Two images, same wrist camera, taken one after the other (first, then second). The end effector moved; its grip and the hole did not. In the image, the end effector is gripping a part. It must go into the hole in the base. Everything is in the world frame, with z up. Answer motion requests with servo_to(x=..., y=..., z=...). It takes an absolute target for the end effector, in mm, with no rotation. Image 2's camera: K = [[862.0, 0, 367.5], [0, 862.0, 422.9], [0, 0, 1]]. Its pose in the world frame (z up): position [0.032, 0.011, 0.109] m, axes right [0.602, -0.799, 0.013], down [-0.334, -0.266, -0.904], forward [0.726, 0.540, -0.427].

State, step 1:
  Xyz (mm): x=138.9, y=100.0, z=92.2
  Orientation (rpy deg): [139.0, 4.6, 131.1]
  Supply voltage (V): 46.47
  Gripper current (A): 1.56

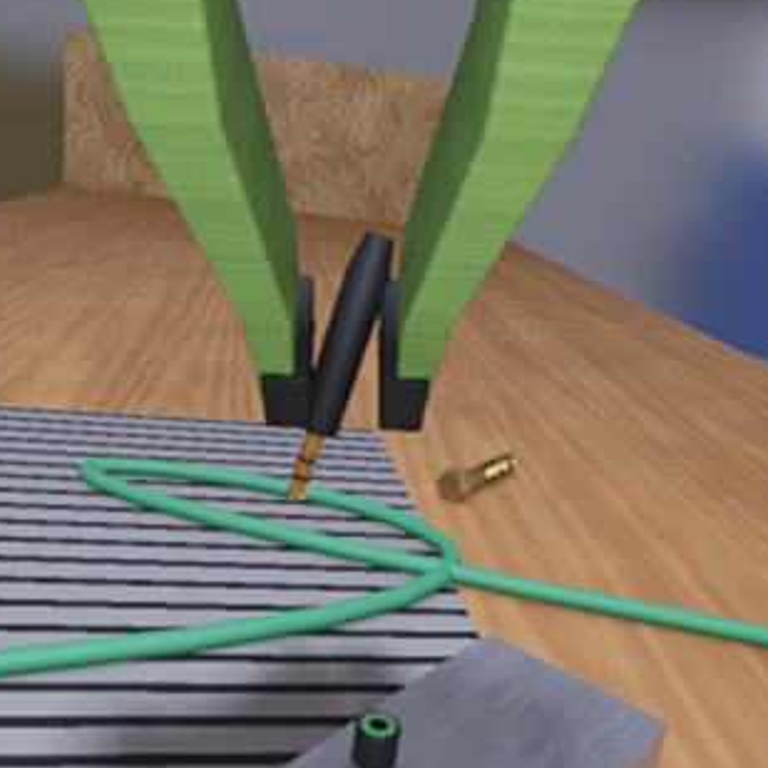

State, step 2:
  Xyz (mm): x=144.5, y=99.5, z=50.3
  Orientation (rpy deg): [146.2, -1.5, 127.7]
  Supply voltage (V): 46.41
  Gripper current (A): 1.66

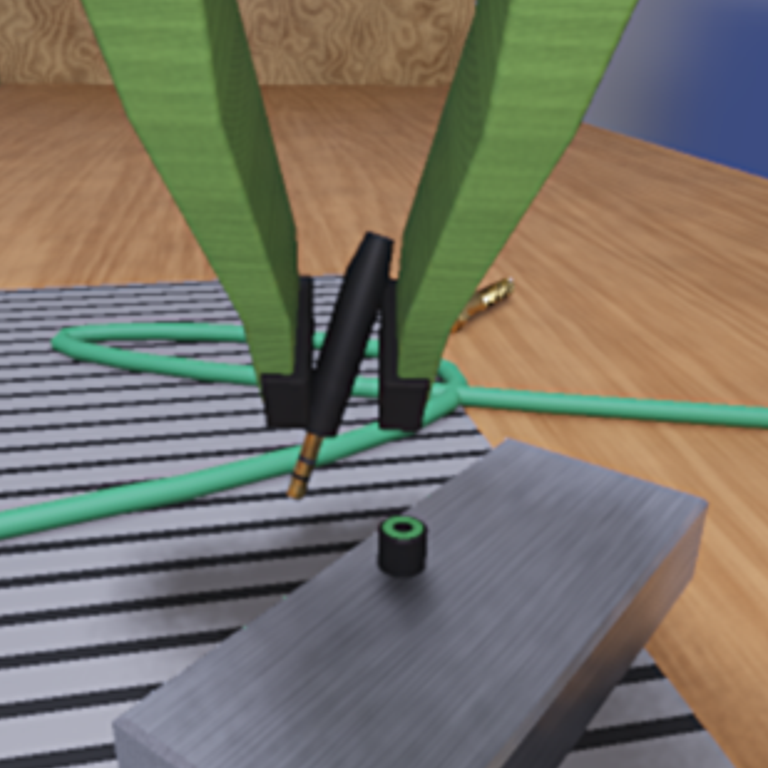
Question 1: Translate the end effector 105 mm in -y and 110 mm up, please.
servo_to(x=144.5, y=-5.5, z=160.3)
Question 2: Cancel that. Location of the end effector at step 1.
x=138.9, y=100.0, z=92.2
